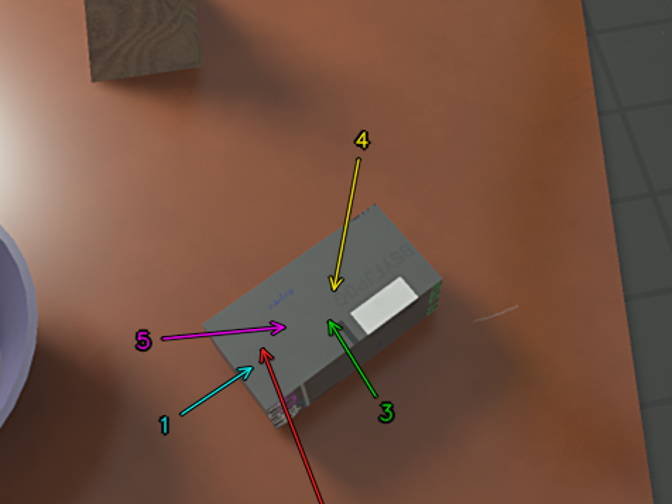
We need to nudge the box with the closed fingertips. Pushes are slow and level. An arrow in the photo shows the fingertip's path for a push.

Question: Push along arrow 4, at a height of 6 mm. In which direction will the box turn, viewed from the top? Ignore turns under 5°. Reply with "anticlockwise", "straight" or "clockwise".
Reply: clockwise
